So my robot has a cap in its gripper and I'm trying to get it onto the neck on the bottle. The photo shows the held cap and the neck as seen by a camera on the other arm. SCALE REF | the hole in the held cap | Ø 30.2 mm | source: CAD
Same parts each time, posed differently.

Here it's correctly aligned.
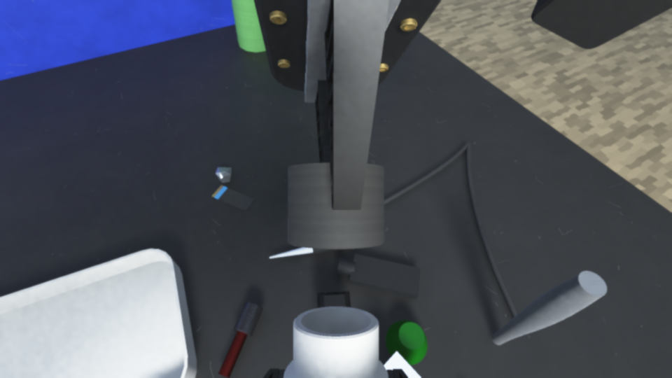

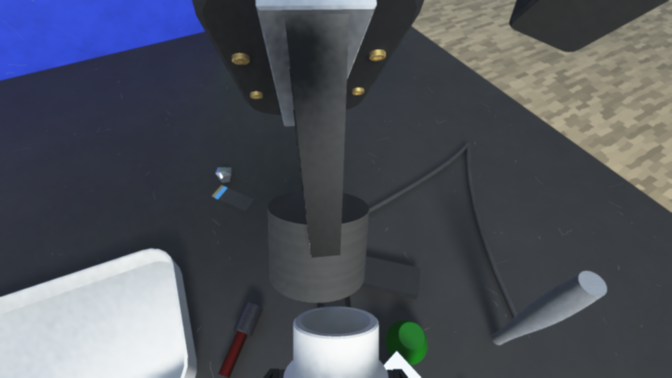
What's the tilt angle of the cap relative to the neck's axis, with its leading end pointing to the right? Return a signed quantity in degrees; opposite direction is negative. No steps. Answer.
-2

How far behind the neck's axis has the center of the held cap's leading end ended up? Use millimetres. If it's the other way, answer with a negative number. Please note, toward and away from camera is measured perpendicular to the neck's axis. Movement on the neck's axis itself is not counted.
2.4

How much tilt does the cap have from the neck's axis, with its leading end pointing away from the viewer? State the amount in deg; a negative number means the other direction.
19

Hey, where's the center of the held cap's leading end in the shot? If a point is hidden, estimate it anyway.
x=317, y=274

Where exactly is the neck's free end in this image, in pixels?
x=336, y=319

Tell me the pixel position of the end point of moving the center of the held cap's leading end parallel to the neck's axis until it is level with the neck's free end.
x=317, y=317

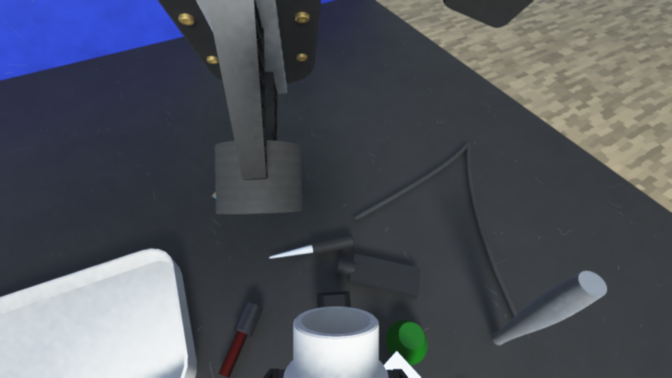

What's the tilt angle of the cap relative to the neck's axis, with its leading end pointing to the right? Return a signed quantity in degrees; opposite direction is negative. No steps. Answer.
1

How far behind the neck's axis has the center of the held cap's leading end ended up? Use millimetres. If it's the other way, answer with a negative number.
20.0

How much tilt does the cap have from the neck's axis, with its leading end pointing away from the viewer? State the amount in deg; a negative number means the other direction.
0

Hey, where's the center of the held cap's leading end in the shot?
x=260, y=211

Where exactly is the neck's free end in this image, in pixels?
x=336, y=319

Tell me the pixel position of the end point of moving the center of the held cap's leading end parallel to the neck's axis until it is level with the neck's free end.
x=259, y=304

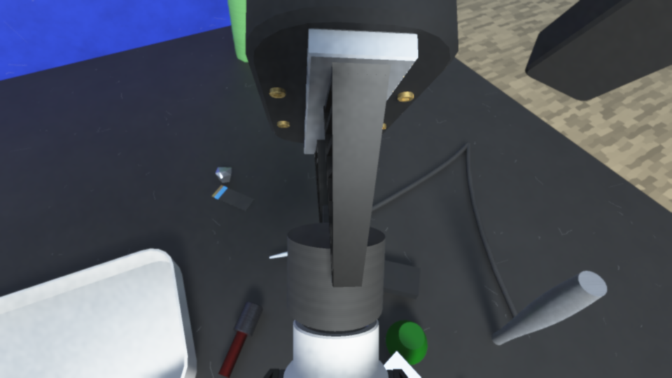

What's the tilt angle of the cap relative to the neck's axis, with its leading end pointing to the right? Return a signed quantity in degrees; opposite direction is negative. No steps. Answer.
-1

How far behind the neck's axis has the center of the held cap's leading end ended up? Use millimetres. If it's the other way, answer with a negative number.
2.0

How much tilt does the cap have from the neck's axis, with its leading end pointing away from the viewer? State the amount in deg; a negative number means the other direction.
9

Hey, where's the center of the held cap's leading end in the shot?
x=334, y=305

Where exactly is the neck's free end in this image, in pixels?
x=336, y=319

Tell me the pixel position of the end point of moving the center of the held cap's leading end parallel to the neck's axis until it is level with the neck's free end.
x=334, y=317

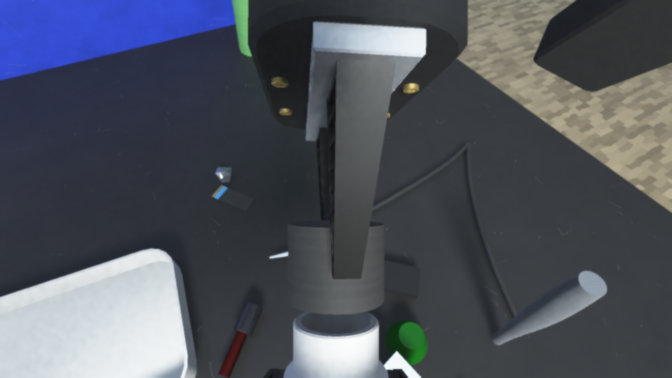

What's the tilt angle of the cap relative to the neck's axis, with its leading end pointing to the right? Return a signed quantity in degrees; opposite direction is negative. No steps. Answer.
0

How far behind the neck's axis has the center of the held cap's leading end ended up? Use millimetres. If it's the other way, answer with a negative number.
0.2

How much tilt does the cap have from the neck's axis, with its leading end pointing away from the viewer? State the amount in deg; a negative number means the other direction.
0

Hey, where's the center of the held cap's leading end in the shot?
x=335, y=298

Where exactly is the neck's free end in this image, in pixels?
x=336, y=319

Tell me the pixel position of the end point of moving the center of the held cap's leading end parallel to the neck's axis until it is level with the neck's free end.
x=335, y=319

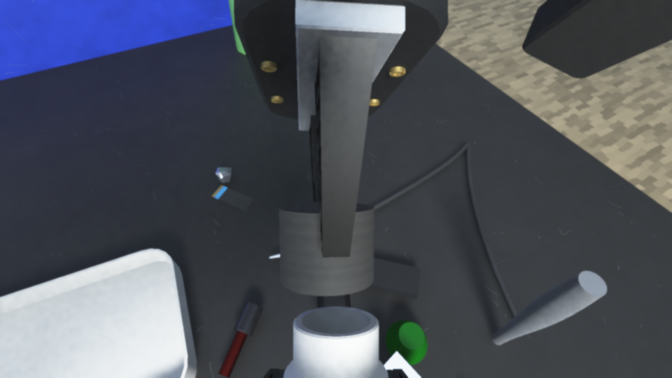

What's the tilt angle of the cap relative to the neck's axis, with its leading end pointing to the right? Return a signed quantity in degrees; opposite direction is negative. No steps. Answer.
0

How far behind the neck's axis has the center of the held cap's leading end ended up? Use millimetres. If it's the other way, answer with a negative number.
4.2

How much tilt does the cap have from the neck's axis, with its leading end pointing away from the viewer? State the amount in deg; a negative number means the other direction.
5

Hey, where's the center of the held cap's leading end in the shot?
x=327, y=278

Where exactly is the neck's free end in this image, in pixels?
x=336, y=319

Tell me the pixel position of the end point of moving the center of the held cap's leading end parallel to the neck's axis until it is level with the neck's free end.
x=327, y=315

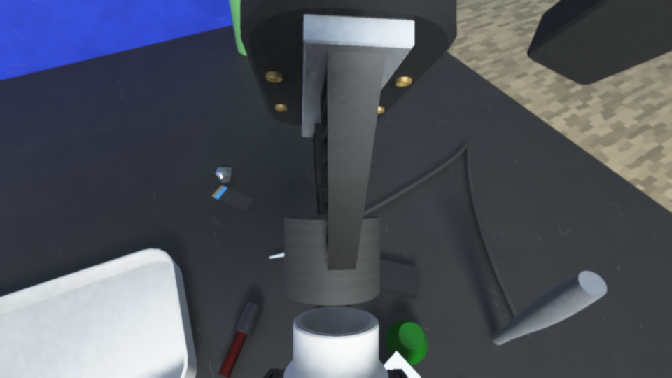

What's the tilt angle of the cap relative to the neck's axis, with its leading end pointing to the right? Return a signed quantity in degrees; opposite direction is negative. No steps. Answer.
0

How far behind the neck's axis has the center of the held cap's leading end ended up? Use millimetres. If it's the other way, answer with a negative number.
1.4

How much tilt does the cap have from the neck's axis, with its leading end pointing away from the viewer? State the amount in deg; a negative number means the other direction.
0

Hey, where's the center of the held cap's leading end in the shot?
x=332, y=290

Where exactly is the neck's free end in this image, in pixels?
x=336, y=319

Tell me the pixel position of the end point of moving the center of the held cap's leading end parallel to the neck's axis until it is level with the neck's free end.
x=332, y=318

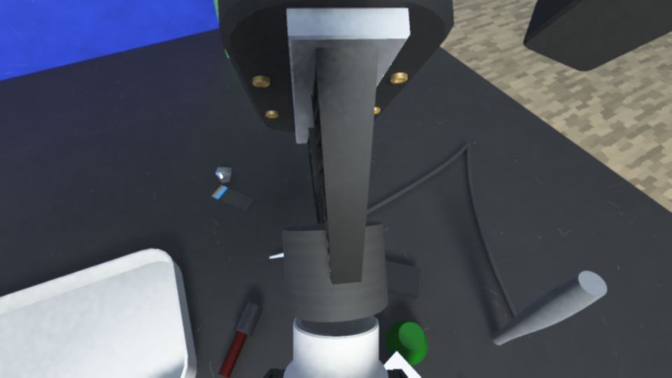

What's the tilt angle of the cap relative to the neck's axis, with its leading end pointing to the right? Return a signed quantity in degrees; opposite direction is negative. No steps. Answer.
4

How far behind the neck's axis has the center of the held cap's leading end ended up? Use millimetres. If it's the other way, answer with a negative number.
-5.5

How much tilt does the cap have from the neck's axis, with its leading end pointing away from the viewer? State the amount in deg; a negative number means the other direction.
-1

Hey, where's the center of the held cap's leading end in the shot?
x=337, y=304

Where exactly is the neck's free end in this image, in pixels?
x=336, y=319

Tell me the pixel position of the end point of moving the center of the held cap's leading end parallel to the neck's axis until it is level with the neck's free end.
x=337, y=325
